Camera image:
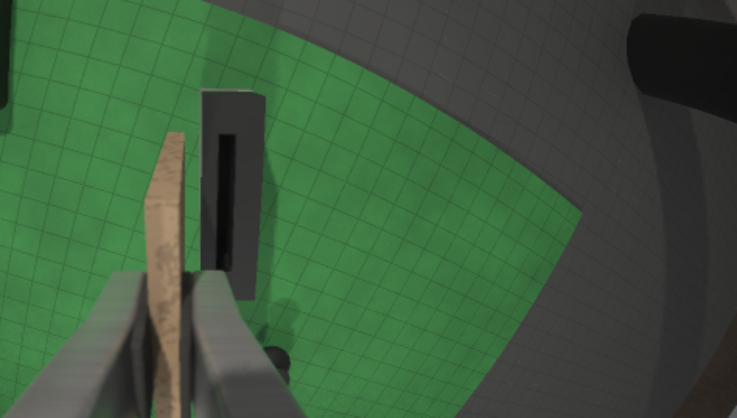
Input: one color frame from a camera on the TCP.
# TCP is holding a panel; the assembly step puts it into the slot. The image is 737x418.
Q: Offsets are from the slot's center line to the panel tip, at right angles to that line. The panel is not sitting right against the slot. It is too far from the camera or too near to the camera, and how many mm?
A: Too near to the camera, by 4.4 mm.

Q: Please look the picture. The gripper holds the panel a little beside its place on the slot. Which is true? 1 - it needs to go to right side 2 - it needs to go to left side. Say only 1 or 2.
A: 1
